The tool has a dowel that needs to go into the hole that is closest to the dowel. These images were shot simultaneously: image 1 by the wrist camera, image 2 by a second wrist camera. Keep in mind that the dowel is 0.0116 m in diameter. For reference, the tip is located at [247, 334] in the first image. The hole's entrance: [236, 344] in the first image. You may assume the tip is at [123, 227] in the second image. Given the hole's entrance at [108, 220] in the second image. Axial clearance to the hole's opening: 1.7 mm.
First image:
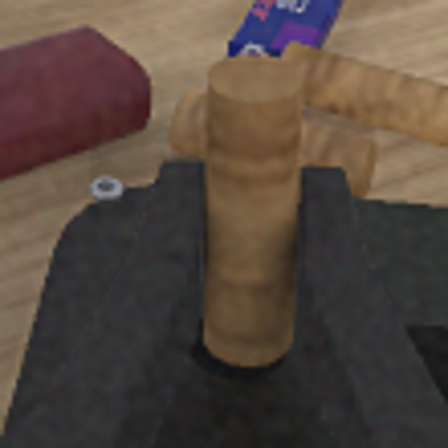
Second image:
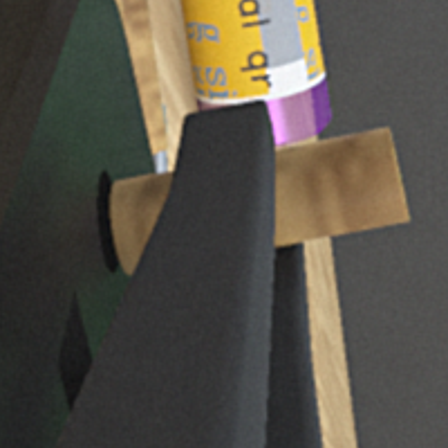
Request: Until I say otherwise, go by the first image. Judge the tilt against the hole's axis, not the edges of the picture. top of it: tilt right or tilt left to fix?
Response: right
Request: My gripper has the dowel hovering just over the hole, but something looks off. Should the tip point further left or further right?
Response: Further left.
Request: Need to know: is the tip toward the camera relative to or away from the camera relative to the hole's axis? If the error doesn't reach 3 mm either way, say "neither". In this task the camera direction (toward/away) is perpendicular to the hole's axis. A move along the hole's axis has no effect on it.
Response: neither
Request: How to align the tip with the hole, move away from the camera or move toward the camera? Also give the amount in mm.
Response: Toward, 0.2 mm
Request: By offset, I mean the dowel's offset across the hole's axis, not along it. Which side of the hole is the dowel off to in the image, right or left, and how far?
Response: Right, 1.3 mm
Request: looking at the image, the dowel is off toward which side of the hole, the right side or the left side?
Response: the right side
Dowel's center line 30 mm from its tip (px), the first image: [253, 125]
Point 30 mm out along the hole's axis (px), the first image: [257, 139]
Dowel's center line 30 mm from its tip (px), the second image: [348, 183]
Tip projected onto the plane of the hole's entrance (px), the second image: [111, 229]
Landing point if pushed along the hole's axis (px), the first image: [246, 344]
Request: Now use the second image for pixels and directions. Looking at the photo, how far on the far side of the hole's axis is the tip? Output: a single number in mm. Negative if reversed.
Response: 0.9
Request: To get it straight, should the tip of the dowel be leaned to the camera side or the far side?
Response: Lean it 2° to the camera side.
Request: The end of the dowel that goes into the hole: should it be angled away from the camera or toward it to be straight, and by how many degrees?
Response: Toward the camera, 2°
